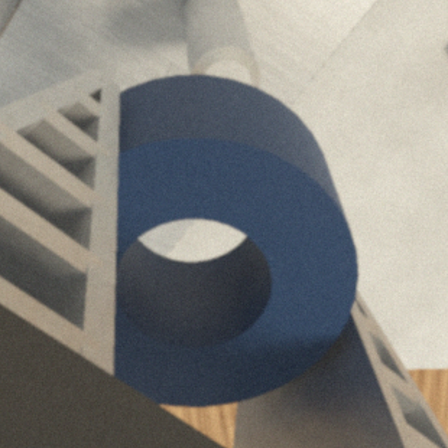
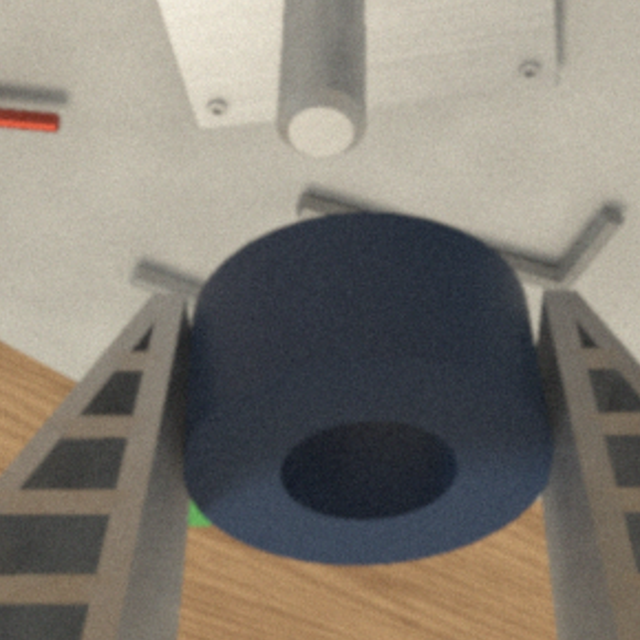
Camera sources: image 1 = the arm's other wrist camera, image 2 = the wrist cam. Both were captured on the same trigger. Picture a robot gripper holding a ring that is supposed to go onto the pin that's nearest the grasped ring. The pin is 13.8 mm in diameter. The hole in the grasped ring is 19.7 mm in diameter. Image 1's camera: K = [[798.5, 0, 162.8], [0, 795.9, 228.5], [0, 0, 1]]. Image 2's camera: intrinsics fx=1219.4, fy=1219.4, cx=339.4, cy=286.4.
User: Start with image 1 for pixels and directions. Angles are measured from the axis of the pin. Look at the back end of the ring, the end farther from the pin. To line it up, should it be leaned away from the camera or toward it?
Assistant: Away
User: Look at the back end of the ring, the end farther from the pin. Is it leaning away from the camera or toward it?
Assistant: Toward it
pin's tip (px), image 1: (226, 84)
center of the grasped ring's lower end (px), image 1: (191, 205)
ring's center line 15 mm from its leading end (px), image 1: (192, 261)
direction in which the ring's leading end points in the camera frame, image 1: [0.02, -0.52, 0.86]
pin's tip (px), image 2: (321, 132)
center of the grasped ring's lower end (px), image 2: (360, 329)
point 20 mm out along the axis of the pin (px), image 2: (318, 227)
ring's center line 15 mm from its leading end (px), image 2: (366, 430)
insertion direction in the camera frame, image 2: [0.01, -0.74, 0.67]
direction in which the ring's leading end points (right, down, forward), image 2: [-0.04, -0.74, 0.67]
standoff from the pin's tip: 44.0 mm
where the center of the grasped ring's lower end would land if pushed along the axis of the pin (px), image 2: (359, 98)
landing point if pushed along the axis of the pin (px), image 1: (181, 88)
